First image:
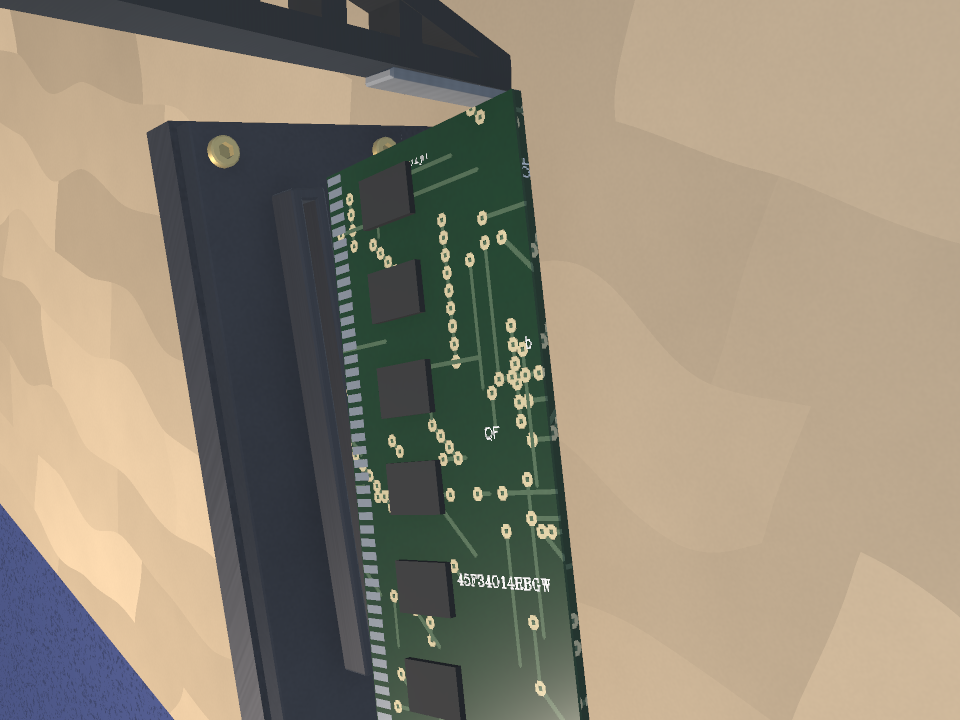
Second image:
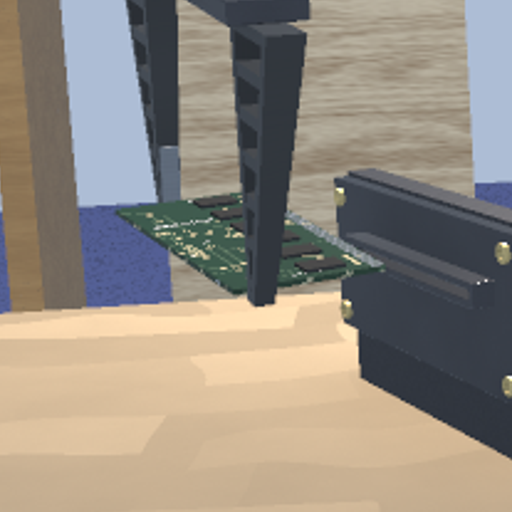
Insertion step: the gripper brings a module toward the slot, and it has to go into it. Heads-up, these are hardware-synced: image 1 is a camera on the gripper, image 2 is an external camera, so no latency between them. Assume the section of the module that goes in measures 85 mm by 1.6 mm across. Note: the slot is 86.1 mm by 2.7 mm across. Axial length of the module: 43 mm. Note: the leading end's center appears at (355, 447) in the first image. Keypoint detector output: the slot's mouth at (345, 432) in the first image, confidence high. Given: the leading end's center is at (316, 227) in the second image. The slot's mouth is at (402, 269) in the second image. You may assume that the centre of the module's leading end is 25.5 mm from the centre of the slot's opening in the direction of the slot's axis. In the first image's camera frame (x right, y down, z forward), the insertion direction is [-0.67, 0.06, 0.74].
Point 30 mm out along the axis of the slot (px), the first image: (450, 431)
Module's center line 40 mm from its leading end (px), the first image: (536, 429)
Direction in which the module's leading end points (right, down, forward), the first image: [-0.66, 0.12, 0.74]
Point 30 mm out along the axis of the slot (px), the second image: (304, 284)
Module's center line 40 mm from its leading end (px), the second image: (180, 248)
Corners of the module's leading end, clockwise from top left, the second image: (257, 191), (383, 262), (383, 268), (257, 196)
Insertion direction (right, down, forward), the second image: [0.87, -0.12, 0.47]
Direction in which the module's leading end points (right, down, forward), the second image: [0.84, -0.13, 0.53]
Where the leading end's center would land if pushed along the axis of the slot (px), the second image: (400, 216)
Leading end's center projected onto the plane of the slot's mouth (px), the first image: (271, 445)
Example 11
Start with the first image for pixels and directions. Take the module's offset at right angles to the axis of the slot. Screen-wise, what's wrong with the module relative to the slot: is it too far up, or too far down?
It's too far down on the screen.
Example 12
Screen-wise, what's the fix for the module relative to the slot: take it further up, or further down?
Take it further up on the screen.
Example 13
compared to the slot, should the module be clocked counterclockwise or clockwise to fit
counterclockwise
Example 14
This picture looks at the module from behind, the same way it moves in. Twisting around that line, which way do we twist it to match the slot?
Counterclockwise.
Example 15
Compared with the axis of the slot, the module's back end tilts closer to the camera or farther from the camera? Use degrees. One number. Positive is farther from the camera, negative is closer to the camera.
-0.7
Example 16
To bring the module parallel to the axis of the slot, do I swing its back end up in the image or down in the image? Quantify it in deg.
Down, 3.7 degrees
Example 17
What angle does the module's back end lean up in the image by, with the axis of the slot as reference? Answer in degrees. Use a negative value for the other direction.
3.7
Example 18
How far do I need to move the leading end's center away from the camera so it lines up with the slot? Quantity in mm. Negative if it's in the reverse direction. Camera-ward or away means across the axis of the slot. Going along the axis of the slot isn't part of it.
15
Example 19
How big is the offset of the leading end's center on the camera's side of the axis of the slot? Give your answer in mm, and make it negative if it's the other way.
15
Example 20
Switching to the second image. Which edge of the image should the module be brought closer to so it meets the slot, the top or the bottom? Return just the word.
bottom
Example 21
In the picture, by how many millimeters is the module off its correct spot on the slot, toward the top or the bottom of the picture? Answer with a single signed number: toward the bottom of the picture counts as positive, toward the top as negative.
-15 mm
